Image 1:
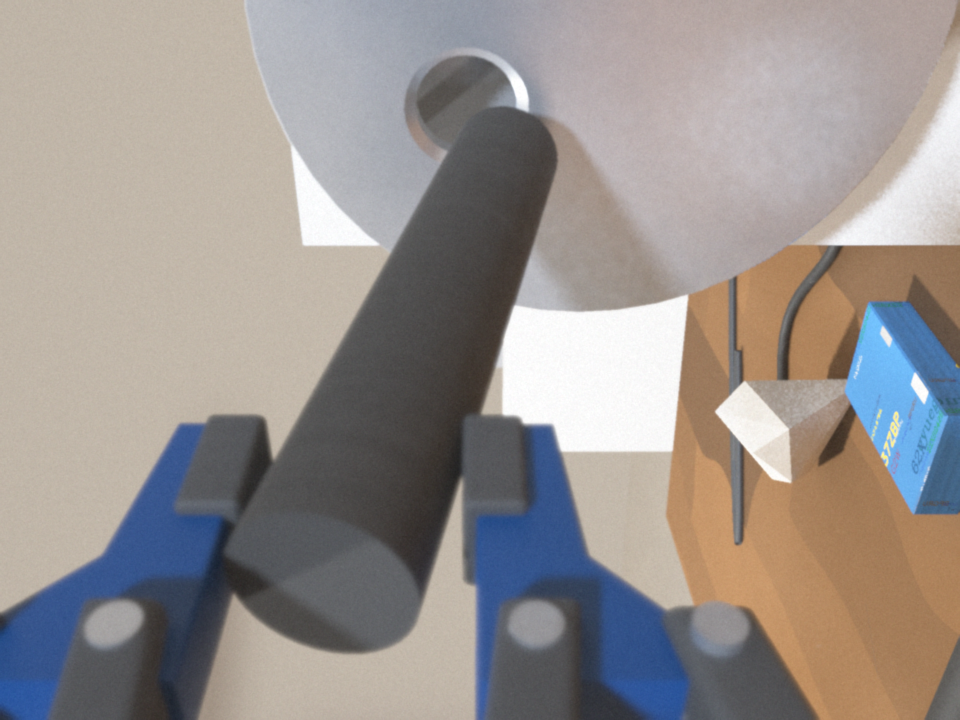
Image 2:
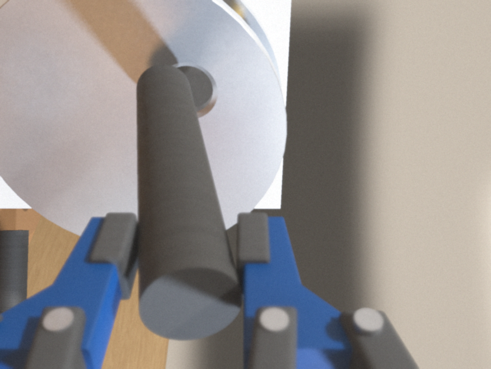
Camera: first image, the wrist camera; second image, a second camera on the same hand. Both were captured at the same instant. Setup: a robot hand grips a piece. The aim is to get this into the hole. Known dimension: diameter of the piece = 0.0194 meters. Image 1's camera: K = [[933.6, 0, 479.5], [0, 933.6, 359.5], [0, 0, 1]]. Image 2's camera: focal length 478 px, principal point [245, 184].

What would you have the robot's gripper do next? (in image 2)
Tilt the piece's back end 10° left and 4° away from the camera, pivoting on its leading end. Move the piece 8.6 mm right and 2.5 mm away from the camera. Then slide it straight in.
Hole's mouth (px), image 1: [466, 110]
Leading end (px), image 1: [505, 157]
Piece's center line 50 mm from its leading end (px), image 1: [445, 296]
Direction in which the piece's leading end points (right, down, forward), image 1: [0.19, -0.57, 0.80]
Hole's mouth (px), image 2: [187, 91]
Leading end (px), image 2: [163, 90]
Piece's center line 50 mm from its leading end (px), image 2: [172, 159]
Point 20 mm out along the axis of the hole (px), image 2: [181, 115]
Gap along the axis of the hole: 10.4 mm
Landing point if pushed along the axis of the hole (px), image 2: [167, 79]
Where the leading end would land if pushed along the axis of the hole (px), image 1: [504, 136]
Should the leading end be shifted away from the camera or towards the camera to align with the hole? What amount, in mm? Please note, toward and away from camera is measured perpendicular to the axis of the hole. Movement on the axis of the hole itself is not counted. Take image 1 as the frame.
Towards, 5.3 mm
